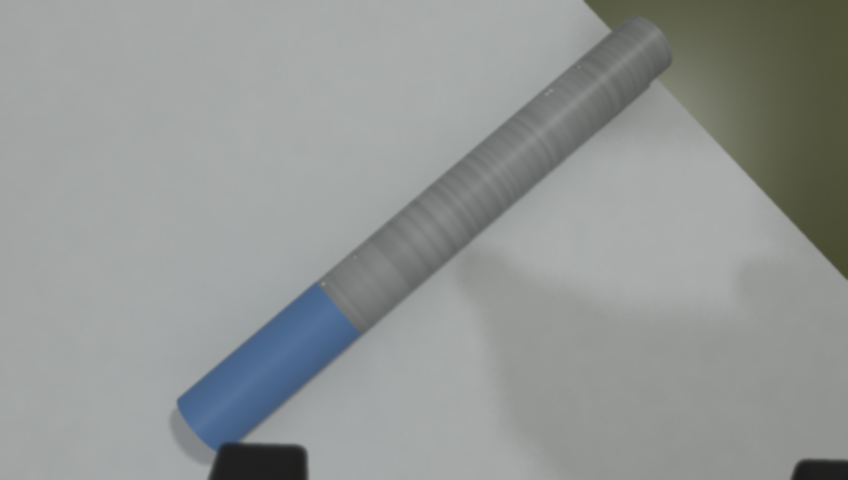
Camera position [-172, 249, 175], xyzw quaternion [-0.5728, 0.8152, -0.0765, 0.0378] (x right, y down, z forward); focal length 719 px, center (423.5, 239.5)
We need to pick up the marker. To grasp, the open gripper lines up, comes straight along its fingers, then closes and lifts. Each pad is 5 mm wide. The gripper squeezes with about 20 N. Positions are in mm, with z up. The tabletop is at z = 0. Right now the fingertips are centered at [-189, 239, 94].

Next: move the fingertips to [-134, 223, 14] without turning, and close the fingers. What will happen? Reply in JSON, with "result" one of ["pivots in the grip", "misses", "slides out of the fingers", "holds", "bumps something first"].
{"result": "slides out of the fingers"}

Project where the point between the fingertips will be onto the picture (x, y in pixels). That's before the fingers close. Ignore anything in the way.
[456, 164]

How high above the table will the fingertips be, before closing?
14 mm

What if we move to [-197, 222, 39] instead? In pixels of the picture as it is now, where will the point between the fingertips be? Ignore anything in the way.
[592, 443]

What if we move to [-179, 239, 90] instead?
[508, 391]
